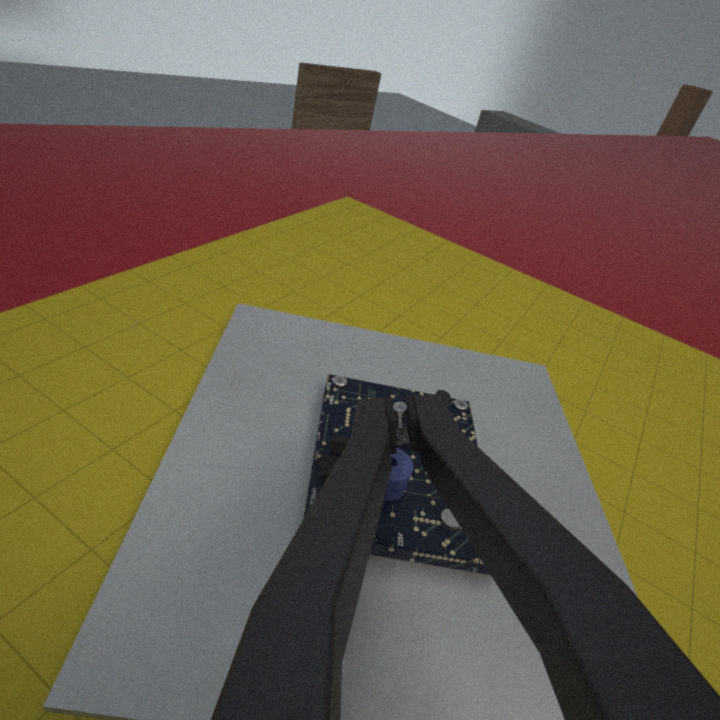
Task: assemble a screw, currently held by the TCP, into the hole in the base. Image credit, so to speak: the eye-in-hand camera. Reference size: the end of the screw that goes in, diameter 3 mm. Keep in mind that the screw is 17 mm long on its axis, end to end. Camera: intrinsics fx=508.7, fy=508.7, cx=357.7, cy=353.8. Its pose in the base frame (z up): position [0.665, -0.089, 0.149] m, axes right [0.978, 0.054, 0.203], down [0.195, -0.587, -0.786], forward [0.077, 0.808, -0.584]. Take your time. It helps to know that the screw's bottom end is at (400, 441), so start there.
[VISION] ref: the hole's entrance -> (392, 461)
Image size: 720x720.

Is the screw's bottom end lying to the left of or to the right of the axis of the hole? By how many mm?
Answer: 0 mm
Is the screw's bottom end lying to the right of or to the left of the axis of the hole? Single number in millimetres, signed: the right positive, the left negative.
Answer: 0
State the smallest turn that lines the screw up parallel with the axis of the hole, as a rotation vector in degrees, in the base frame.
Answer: [-5, 15, 0]
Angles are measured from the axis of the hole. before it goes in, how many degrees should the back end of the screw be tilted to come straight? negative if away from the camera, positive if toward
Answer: -9°
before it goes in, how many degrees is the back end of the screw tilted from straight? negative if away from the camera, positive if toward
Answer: +9°
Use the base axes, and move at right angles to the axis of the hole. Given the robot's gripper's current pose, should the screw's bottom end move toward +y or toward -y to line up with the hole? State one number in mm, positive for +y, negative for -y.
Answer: 1
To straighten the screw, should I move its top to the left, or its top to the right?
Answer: Top to the right
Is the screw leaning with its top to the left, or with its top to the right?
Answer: Top to the left
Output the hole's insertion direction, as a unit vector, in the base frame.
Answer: [0.00, 0.00, -1.00]
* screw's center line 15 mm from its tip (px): (399, 410)
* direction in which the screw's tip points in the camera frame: [0.06, 0.75, 0.66]
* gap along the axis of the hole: 11 mm
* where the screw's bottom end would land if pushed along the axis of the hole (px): (392, 463)
